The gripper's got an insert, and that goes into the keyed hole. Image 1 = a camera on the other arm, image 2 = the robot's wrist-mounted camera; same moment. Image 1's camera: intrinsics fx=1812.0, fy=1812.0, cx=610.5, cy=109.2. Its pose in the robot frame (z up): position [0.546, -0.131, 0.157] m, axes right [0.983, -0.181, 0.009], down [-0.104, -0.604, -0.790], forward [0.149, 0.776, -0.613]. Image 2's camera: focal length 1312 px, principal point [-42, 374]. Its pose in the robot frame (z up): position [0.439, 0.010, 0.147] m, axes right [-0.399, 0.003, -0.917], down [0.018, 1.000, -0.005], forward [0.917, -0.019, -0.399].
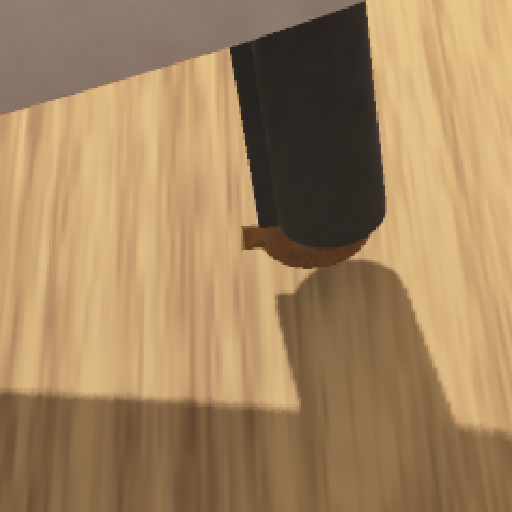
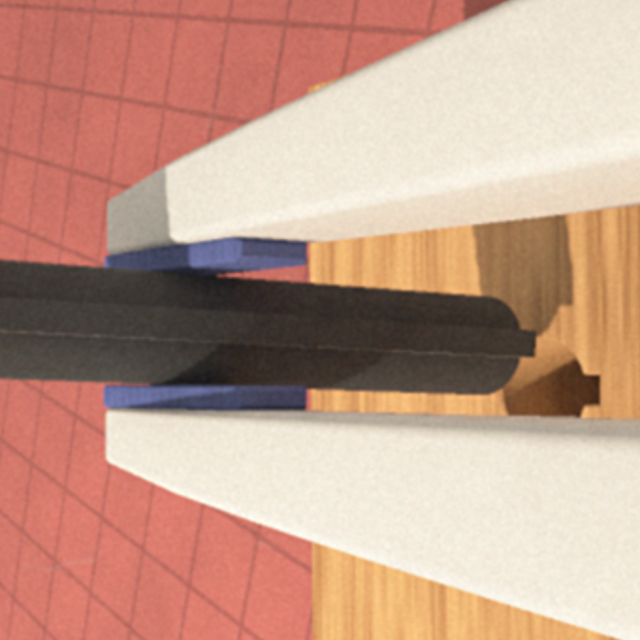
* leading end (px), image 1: [331, 210]
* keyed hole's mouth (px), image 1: [315, 229]
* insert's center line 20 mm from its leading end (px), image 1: [310, 47]
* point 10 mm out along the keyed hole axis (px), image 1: [306, 153]
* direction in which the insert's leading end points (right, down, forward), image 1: [0.00, 0.77, 0.64]
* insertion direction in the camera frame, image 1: [-0.01, 0.79, 0.61]
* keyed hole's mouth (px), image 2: [541, 390]
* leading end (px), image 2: [482, 345]
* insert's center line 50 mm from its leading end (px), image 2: [69, 323]
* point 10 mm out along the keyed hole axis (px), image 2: [470, 390]
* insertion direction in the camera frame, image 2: [0.92, 0.00, 0.40]
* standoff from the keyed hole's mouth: 6.3 mm
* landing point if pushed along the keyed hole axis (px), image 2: [526, 346]
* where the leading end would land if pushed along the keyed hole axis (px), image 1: [337, 258]

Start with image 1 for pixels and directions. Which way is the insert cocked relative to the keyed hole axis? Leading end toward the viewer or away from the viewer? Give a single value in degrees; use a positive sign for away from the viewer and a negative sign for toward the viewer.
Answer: 2

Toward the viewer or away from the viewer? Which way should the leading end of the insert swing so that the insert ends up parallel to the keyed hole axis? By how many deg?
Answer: toward, 2°

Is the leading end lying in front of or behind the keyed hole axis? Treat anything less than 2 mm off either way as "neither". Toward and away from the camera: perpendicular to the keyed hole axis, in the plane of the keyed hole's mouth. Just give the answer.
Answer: in front

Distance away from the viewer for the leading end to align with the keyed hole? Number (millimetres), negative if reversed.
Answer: 4.8

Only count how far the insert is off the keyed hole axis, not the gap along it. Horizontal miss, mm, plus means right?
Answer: 1.8 mm

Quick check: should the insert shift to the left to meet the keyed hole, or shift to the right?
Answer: It should shift to the left.

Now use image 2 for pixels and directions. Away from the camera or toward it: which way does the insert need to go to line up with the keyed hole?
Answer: toward

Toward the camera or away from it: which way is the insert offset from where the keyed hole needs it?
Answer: Away
